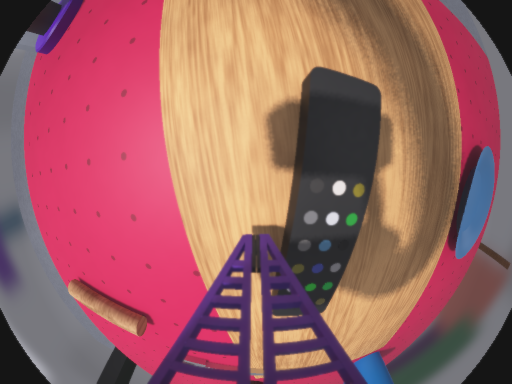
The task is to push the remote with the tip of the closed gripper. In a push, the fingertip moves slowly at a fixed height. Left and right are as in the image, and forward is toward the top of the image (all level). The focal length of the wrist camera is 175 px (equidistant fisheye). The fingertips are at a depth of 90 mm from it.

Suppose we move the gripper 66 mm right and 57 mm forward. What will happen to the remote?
It slides, and turns clockwise by about 25° (seen from above).

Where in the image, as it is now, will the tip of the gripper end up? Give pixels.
(378, 133)
